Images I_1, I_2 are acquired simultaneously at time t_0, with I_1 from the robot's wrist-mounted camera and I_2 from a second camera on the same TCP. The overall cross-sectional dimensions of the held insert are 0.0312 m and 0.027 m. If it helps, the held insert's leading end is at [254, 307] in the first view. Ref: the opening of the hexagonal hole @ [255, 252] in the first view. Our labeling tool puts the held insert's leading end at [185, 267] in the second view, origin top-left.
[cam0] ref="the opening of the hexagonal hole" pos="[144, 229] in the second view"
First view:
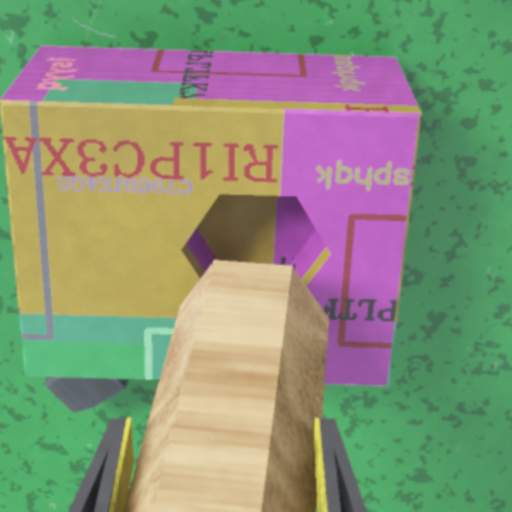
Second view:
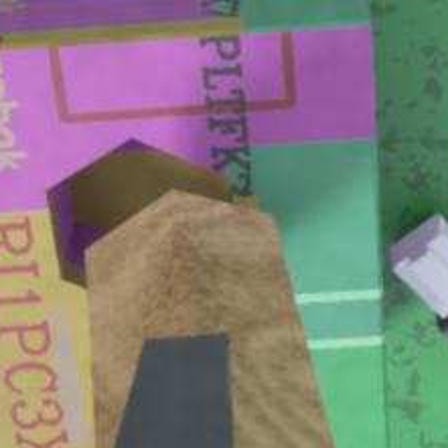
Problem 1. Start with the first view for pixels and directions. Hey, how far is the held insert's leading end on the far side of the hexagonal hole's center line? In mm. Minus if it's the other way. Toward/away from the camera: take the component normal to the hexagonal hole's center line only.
7.1
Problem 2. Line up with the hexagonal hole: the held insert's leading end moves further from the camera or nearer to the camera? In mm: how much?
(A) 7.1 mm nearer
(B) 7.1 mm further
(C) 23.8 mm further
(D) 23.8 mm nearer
A
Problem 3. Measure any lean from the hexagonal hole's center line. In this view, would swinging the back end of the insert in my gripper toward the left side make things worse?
Yes
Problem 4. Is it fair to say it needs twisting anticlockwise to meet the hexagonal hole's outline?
No
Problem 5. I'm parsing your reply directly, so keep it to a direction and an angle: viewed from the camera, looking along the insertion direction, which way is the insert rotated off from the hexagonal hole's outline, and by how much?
counterclockwise 1.9°
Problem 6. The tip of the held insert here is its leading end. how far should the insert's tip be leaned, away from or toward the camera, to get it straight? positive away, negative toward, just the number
+8.7°
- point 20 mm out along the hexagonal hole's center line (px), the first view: [255, 308]
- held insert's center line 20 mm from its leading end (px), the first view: [241, 384]
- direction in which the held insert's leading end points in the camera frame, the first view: [0.12, -0.51, 0.85]
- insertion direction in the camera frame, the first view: [0.00, -0.38, 0.93]
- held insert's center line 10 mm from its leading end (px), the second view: [193, 316]
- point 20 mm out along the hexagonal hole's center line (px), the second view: [131, 313]
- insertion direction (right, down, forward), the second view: [0.00, -0.38, 0.93]
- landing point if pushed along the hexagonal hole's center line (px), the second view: [189, 226]
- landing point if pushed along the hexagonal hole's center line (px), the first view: [254, 279]
